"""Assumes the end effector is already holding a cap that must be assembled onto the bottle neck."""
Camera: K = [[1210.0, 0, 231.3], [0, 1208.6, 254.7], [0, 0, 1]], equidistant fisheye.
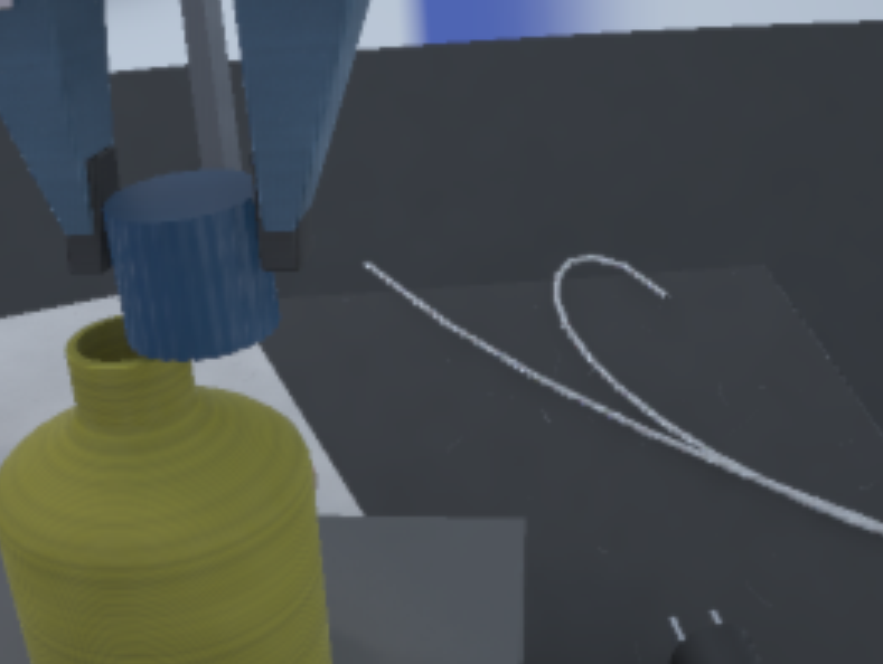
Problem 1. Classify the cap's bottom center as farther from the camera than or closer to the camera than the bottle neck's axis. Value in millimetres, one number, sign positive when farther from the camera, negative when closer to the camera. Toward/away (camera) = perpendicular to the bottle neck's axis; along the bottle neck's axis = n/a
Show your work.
Bottom at [203, 327], bottle neck at [125, 338]
Gap along the axis ≈ 1.9 mm
Pushed straight on, it lands at [204, 336]
Its miss has a component of 10.1 px closer to the camera
Scale that way ≈ 2.14 px/mm
Offset = 10.1 / 2.14 = 4.7 mm
So: -4.7

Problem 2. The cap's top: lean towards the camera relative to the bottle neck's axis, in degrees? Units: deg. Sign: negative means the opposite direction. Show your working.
Bottom at [203, 327]
20 mm back along its center line: [187, 231]
If it were straight, that would be at [190, 232]
The difference has a component of 0.7 px farther from the camera
At about 1.84 px/mm, that's 0.7 / 1.84 = 0.4 mm
Its top leans asin(0.4 / 20) = 1° that way, so its bottom points closer to the camera
So: -1

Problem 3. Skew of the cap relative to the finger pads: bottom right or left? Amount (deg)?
Right, 1°
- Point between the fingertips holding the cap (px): [191, 261]
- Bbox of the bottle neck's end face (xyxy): [66, 313, 184, 365]
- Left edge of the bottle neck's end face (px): [66, 347]
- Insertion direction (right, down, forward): [0.12, 0.92, 0.37]
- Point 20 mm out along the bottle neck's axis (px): [109, 245]
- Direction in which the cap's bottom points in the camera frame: [0.14, 0.93, 0.35]
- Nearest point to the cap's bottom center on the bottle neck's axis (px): [123, 329]
